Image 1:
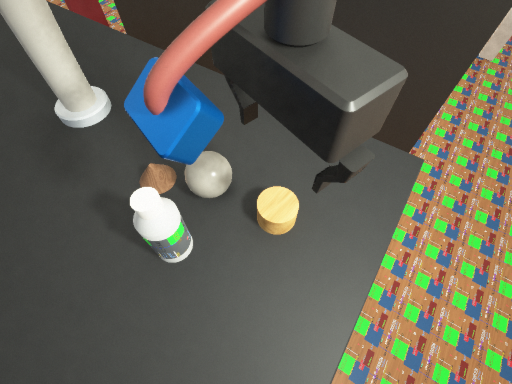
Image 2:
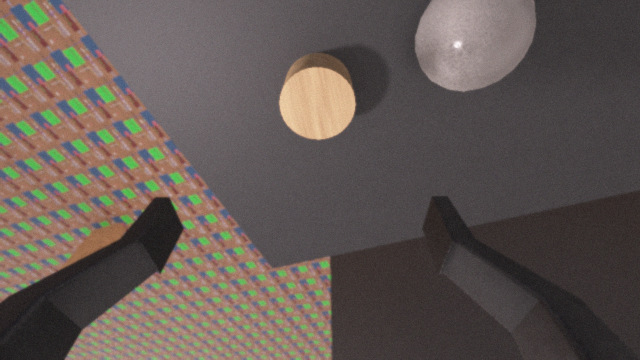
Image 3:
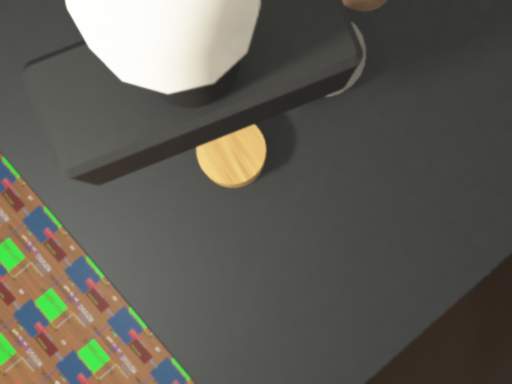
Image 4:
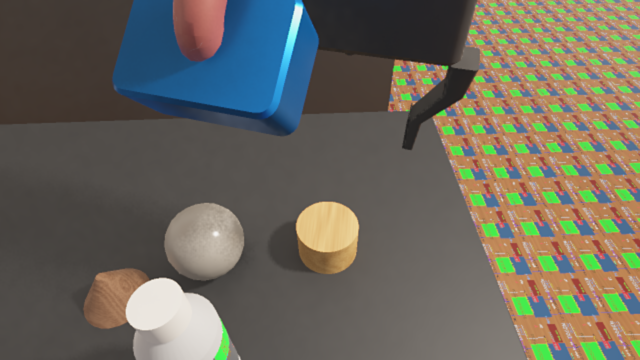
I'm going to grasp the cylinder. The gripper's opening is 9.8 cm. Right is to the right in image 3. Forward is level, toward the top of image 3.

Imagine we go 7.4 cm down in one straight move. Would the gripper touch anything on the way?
No
